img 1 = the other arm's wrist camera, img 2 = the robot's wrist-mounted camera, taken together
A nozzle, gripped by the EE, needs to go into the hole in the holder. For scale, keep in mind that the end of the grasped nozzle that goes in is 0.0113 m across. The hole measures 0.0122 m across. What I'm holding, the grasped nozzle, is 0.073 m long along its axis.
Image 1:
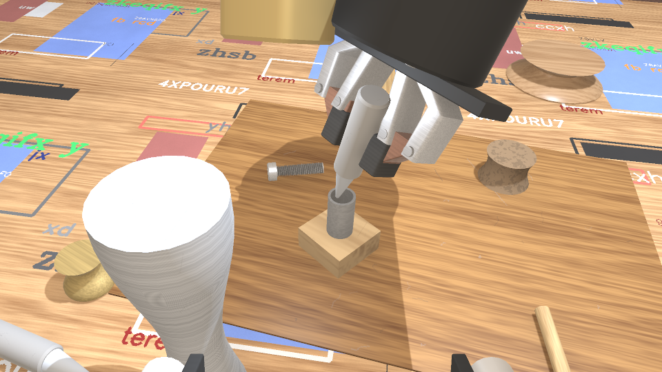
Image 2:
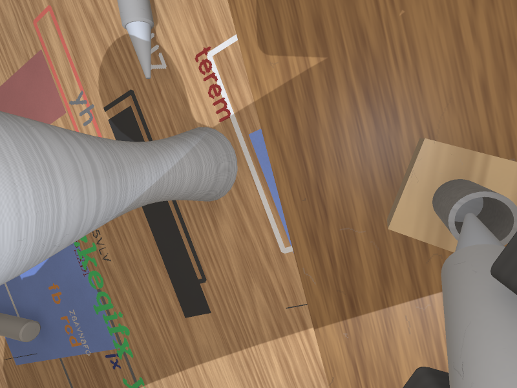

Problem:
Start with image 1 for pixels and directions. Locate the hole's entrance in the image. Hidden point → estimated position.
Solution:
[342, 195]

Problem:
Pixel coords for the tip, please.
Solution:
[337, 196]

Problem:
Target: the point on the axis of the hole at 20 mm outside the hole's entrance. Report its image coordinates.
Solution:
[344, 166]

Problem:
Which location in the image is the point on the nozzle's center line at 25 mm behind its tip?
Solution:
[348, 167]

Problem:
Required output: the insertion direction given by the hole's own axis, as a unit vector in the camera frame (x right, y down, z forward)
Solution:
[-0.03, 0.76, 0.65]

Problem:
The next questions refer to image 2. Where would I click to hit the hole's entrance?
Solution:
[483, 221]

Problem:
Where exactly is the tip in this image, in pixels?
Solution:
[470, 217]

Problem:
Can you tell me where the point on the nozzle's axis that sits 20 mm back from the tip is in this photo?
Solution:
[483, 263]

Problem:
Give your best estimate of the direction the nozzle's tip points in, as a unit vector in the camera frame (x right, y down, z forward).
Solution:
[0.44, -0.39, 0.81]

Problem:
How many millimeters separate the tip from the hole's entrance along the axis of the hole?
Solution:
1.5 mm

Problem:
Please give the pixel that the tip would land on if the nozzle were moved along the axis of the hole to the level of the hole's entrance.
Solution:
[468, 215]

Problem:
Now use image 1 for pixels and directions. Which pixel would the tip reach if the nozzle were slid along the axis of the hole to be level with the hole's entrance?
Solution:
[337, 198]

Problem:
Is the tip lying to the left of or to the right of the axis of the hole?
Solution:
Left

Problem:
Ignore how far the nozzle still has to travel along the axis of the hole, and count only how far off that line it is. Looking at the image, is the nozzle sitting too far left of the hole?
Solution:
Yes

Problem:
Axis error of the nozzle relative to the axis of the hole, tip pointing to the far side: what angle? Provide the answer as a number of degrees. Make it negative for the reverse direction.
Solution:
+11

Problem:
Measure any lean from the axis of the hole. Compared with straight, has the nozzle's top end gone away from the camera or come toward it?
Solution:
Toward

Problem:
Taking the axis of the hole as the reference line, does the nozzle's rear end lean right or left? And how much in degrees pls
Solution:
10° right

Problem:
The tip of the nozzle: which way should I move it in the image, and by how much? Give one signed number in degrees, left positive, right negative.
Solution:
-10°

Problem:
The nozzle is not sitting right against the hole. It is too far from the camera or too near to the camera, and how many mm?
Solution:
Too near to the camera, by 2.4 mm.

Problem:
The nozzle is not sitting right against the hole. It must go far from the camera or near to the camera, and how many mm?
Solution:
Far from the camera, by 2.4 mm.
